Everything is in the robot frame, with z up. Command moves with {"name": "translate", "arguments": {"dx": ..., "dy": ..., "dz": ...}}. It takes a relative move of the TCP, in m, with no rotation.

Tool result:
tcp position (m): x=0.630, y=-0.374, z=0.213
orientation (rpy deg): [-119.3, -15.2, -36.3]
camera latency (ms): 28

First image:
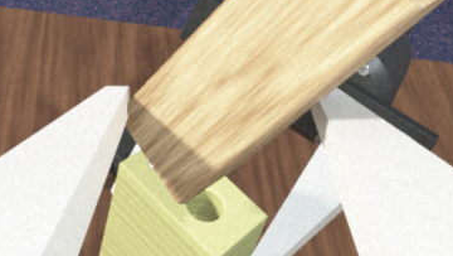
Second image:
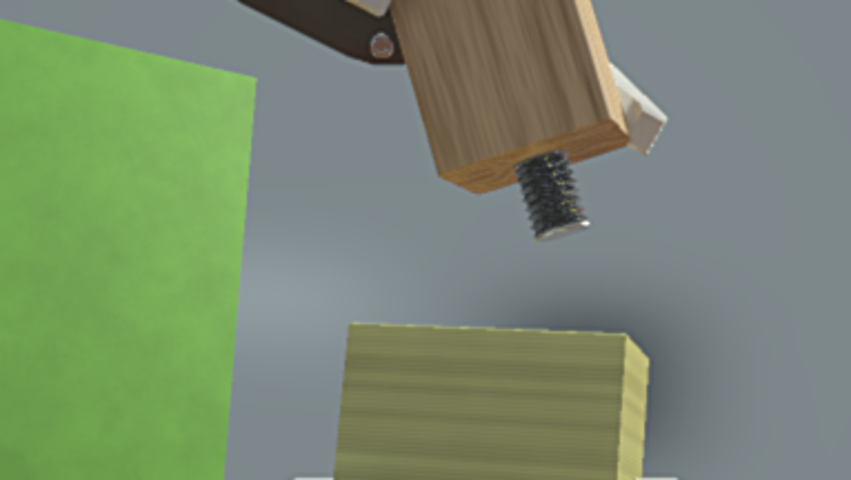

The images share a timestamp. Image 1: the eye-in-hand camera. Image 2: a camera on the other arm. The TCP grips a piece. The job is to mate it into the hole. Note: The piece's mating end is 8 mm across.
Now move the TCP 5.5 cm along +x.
{"name": "translate", "arguments": {"dx": 0.055, "dy": 0.000, "dz": 0.000}}
